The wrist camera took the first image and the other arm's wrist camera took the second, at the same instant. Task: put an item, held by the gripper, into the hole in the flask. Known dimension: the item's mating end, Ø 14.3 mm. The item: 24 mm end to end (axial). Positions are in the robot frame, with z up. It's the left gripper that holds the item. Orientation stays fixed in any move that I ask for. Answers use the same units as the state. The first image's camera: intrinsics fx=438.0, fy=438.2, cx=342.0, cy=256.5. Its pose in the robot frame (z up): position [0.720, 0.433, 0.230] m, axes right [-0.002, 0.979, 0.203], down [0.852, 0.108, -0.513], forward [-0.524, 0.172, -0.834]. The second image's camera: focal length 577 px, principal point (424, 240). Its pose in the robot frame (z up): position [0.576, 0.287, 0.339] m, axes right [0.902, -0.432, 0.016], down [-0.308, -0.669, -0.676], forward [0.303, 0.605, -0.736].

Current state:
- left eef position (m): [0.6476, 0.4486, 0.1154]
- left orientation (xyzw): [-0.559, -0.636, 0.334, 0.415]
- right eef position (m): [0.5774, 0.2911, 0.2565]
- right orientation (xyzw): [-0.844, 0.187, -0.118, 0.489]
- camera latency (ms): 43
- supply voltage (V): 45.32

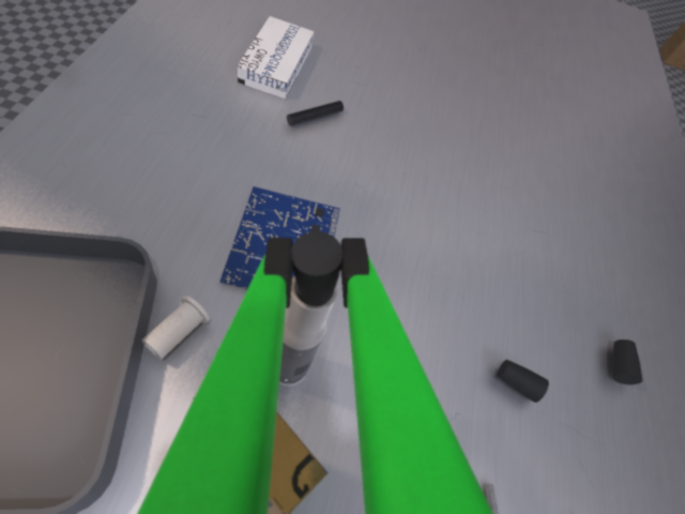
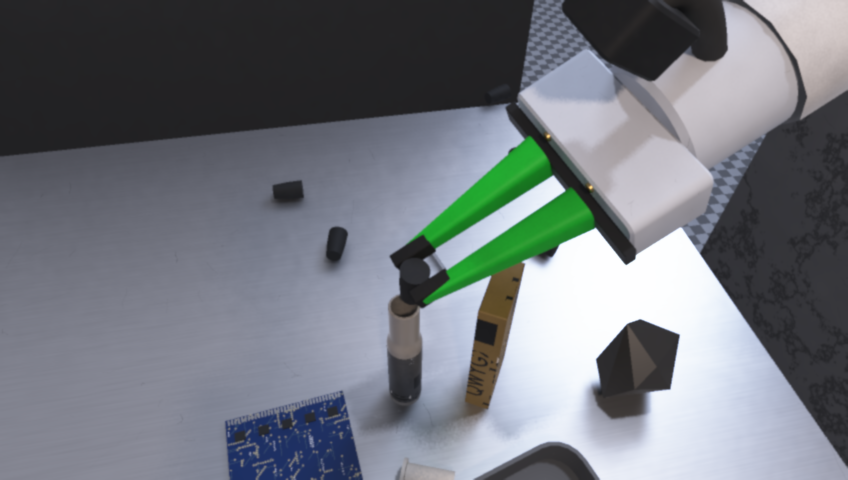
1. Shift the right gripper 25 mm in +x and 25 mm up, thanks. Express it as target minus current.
[0.0250, 0.0000, 0.0250]

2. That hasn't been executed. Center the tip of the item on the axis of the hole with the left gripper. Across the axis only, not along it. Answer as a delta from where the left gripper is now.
[-0.0043, 0.0000, 0.0000]

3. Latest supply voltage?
45.32 V
